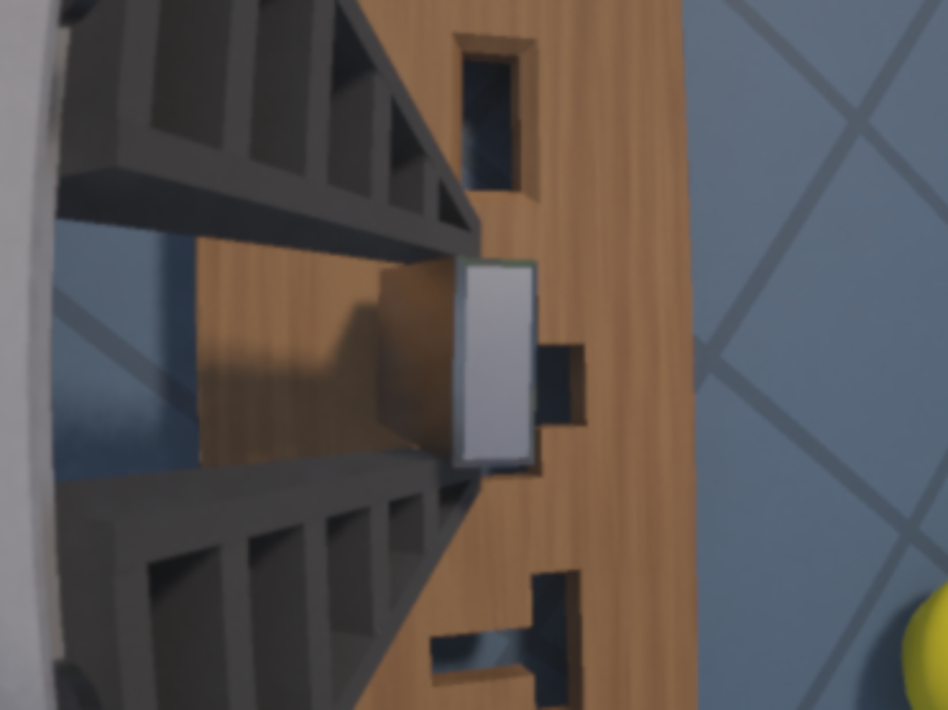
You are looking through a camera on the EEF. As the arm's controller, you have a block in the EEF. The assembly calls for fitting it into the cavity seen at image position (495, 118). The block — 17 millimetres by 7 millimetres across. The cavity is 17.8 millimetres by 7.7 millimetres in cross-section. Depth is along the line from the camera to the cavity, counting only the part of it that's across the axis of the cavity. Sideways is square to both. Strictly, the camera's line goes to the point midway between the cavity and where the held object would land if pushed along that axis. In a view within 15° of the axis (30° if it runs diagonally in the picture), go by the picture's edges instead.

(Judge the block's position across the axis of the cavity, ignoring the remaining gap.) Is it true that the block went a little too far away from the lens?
No
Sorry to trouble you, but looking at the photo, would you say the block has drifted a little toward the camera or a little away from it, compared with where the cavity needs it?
toward
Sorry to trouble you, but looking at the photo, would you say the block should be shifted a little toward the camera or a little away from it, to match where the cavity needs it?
away
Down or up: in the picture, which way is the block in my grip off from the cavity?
down
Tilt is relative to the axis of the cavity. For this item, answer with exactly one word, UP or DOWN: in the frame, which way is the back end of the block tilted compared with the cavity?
DOWN
